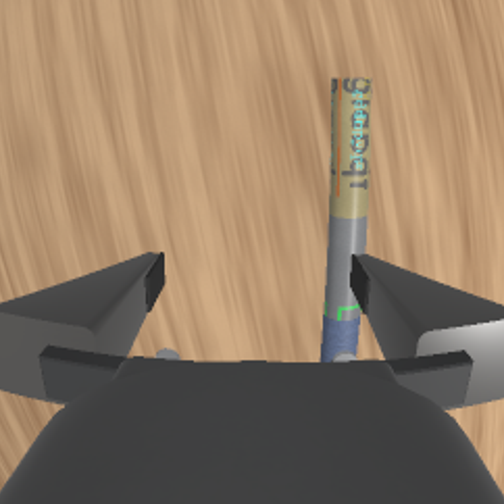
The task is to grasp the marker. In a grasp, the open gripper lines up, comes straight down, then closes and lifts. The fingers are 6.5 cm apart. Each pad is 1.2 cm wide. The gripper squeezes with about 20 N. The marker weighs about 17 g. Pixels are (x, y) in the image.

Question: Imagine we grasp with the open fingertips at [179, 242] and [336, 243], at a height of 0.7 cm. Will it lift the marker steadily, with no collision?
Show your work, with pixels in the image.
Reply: Way in: a finger hits the marker at [349, 260].
Answer: No
